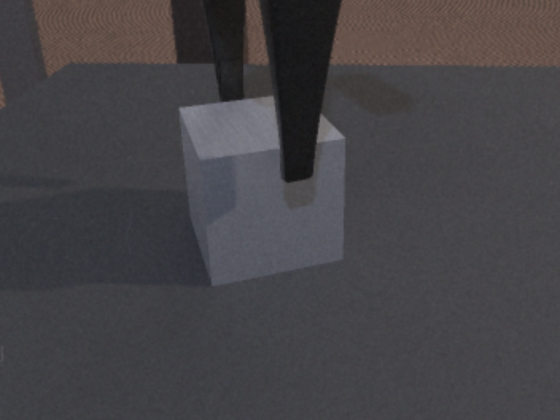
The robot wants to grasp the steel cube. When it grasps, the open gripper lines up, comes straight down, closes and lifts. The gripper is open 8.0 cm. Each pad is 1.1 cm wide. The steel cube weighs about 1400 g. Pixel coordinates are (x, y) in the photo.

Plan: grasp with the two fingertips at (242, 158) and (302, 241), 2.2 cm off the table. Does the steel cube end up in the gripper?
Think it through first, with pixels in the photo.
Way in: clear.
The fingers overlap it by 3.5 cm from their tips.
Width at the pads: 5.7 cm
Once gripped, the pads press on it head-on.
Weight: about 1400 g
Center of mass: (259, 182), 0.4 cm horizontally from the middle of where it's gripped
The pads can hold that.
Answer: Yes.
